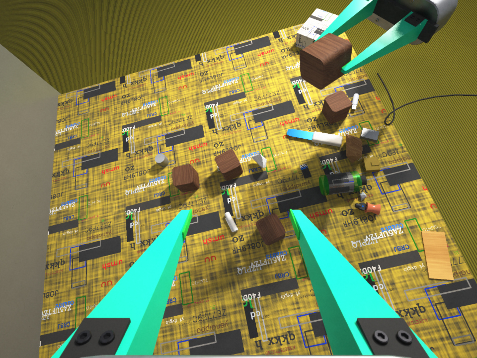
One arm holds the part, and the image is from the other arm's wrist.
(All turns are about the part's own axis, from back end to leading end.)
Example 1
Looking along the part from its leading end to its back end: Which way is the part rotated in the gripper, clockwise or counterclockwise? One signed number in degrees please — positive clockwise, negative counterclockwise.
-12.8
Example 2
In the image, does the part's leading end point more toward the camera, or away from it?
Toward
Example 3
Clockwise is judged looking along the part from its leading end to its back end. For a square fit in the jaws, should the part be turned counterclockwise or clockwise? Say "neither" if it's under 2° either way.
Clockwise
